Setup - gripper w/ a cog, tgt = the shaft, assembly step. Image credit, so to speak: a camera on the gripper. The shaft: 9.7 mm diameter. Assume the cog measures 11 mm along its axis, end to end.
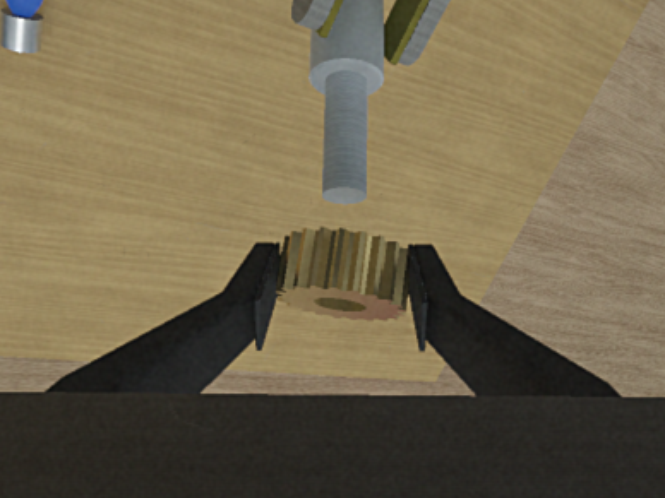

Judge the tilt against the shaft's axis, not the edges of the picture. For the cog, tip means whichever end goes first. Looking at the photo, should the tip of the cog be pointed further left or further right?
It should be pointed further left.
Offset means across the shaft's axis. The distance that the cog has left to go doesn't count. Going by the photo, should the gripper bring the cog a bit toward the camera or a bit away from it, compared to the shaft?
A bit away from the camera, 3.8 mm.
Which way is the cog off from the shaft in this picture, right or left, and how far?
Right, 0.9 mm
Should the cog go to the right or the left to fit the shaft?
It should go to the left.
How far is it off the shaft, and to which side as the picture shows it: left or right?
0.9 mm to the right
